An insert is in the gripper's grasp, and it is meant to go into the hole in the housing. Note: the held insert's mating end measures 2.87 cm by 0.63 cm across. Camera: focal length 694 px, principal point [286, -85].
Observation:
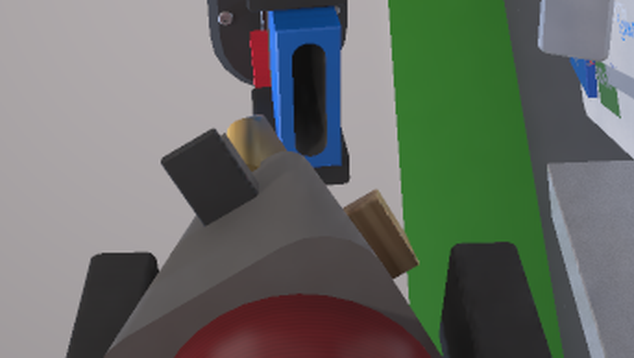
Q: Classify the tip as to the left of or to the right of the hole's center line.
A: left

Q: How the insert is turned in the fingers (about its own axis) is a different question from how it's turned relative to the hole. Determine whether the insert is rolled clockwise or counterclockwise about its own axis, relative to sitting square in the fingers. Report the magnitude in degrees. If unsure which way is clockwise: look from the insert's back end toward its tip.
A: 28° counterclockwise

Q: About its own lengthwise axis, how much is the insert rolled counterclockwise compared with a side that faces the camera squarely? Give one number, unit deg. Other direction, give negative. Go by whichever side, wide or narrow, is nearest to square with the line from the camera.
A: 25

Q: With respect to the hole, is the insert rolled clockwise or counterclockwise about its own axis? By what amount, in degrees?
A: 28° counterclockwise

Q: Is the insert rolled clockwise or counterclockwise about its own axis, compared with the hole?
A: counterclockwise

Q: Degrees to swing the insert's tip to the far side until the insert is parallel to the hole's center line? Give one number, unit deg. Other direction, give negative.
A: -10

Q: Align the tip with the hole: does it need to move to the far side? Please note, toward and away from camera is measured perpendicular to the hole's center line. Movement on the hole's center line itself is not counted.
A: yes

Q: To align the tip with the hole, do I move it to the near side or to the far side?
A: far side
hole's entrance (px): [309, 101]
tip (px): [271, 138]
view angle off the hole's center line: 35°
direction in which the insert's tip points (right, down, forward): [-0.08, -0.18, 0.98]
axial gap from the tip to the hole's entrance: 13.9 mm
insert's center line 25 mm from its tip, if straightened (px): [281, 233]
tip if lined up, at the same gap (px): [317, 141]
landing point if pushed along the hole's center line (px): [267, 98]
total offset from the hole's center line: 9.6 mm
